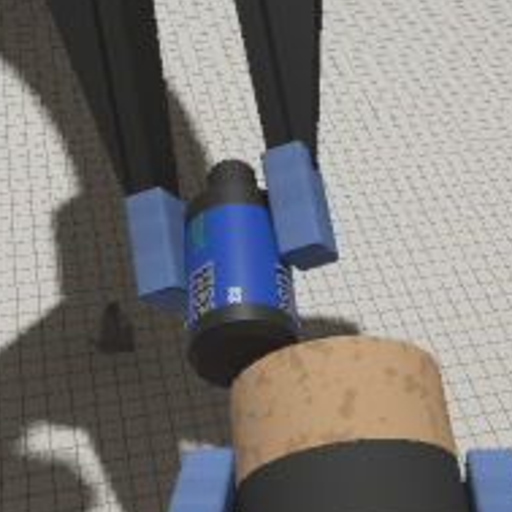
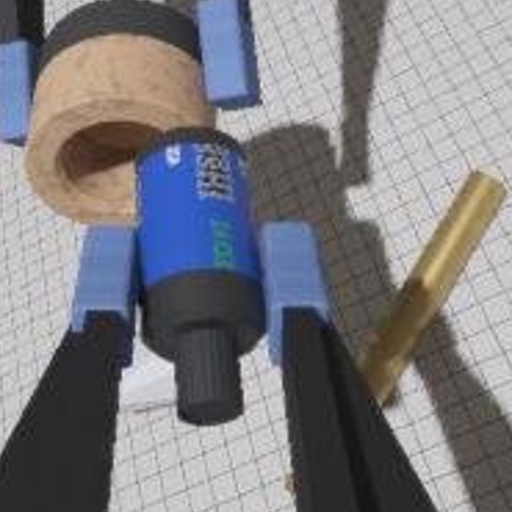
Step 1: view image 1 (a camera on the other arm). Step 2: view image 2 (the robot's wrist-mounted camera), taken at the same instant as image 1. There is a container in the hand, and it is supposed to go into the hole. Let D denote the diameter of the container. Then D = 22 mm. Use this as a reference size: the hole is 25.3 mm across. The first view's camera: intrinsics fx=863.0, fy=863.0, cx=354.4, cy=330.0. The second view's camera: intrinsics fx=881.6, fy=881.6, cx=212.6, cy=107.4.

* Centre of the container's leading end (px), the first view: (245, 363)
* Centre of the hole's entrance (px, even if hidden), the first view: (335, 387)
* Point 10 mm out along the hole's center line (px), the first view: (329, 343)
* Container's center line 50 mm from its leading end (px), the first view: (232, 184)
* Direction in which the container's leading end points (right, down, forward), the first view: [0.13, 0.79, -0.60]
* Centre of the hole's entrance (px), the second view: (122, 169)
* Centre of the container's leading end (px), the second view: (189, 153)
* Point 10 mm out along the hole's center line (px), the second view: (120, 205)
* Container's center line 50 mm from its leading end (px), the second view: (209, 398)
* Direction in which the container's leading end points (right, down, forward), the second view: [-0.08, -0.76, 0.64]
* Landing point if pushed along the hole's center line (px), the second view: (189, 135)
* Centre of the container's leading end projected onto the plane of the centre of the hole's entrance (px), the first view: (247, 388)

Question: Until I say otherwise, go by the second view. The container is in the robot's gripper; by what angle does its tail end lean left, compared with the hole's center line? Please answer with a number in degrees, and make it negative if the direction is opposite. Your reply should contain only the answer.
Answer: -3

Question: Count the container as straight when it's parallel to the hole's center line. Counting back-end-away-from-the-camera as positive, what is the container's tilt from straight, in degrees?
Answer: 7 degrees

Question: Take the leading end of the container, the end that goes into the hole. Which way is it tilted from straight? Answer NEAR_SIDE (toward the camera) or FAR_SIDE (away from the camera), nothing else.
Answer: NEAR_SIDE

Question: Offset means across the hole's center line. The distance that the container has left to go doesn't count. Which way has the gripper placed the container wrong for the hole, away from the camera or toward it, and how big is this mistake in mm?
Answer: Toward the camera, 10 mm.

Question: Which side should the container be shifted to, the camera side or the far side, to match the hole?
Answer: The far side, 10 mm.

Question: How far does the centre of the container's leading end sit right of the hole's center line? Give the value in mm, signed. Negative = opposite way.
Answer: 14

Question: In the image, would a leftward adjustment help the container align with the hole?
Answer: Yes

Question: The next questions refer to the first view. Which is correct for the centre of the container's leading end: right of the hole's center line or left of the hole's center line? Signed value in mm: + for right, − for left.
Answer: -17

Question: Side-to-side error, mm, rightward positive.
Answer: -17 mm
